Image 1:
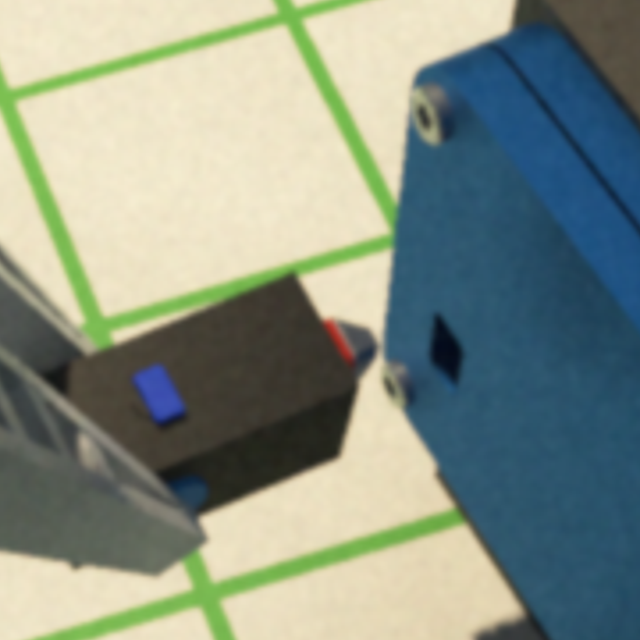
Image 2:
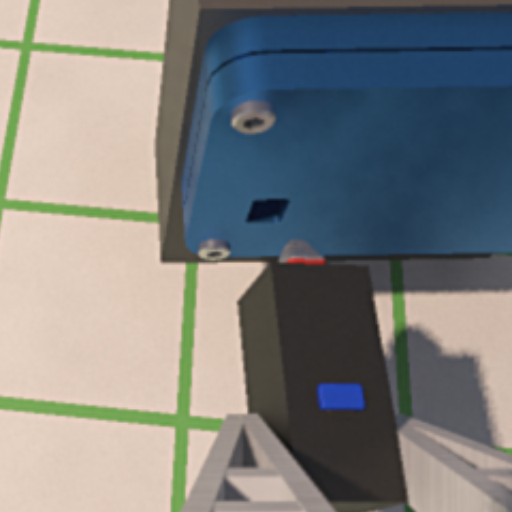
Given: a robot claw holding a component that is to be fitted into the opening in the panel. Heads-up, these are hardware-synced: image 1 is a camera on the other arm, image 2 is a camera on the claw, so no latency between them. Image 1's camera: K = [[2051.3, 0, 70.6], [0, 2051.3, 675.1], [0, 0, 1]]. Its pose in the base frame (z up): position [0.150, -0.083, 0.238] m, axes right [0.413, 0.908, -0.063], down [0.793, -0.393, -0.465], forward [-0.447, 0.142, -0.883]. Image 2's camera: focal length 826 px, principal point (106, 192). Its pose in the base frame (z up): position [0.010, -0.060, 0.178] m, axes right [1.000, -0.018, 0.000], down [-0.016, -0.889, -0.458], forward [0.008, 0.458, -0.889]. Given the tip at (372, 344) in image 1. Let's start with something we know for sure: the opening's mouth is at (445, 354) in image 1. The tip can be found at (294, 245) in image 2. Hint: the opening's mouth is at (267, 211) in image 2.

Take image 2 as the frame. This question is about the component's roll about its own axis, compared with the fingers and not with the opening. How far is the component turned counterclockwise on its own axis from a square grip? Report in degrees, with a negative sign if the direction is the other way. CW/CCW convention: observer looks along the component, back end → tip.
-8

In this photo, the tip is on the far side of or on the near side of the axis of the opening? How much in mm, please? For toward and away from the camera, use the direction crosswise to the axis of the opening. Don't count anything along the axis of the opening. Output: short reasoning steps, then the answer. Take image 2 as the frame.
Image 2: tip at (294, 245), opening at (267, 211)
Image 1: tip at (372, 344), opening at (445, 354)
Let g be the gap along the axis, d the offset away from image 2's camera, and s the offset to the right in image 2
s ≈ 3.6 mm
In image 2 it looks 5.6 mm out along the axis: 0.9 g + 0.43 d - 0.01 s = 5.6
In image 1 it looks -4.0 mm across the axis (down is positive): 0.7 d + 0.71 s = -4.0
Solving: g = 10.7 mm, d = -9.4 mm
So: 9.4 mm to the near side

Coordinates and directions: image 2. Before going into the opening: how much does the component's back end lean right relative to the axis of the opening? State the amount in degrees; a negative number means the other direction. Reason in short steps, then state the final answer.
Tip at (294, 245)
30 mm back along its center line: (321, 447)
If it were straight, that would be at (321, 447)
The difference has a component of 0.1 px left
At about 7.54 px/mm, that's 0.1 / 7.54 = 0.0 mm
Its back end leans asin(0.0 / 30) = 0° that way
So: 0
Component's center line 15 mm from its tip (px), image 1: (244, 397)
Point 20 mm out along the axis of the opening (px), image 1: (283, 422)
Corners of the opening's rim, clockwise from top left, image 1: (435, 307), (464, 349), (455, 400), (428, 359)
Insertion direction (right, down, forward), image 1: [0.91, -0.39, 0.14]
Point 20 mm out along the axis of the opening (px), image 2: (280, 325)
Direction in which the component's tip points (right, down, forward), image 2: [-0.02, -0.89, 0.46]
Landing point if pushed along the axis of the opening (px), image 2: (286, 183)
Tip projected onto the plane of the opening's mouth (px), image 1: (461, 307)

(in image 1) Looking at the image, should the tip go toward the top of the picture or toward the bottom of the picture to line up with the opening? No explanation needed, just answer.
Down

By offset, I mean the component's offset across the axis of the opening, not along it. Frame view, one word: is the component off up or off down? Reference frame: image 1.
up

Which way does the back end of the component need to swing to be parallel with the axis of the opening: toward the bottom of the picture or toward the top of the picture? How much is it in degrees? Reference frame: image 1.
0 degrees
